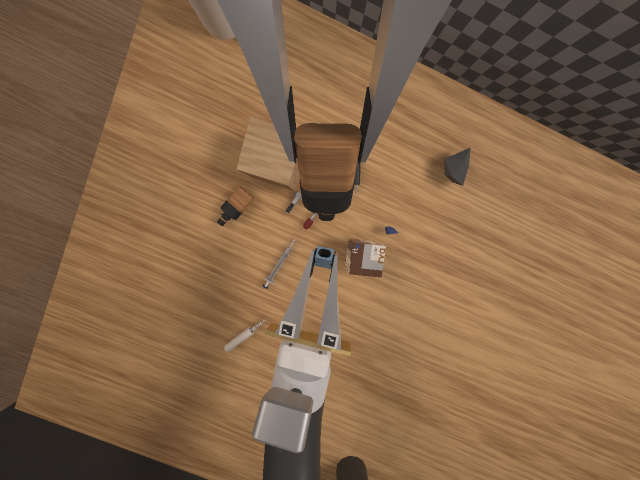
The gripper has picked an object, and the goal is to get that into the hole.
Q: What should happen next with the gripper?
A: Twist the object 10 degrees clockwise, as seen from its rear end. Move the object 0.7 mm to the left and 2.6 mm nearer to the camera. Then slide it straight in.

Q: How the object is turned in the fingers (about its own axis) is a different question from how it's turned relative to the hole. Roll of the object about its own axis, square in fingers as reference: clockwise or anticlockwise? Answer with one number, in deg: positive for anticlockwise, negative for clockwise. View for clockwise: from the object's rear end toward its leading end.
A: -2

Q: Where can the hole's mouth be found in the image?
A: (324, 253)

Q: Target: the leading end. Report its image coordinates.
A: (326, 216)

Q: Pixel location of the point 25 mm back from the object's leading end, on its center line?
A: (326, 197)

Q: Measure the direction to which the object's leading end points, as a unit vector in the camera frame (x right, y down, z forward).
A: [0.02, 0.43, 0.90]

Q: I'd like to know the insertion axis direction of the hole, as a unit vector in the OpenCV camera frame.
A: [0.01, 0.44, 0.90]

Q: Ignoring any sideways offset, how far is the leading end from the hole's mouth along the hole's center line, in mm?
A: Hard to tell from this far: about 58 to 83 mm. A closer look would settle it.

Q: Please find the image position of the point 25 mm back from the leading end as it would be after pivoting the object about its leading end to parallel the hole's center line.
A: (327, 197)

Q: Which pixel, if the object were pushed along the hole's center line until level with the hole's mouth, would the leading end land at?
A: (325, 250)
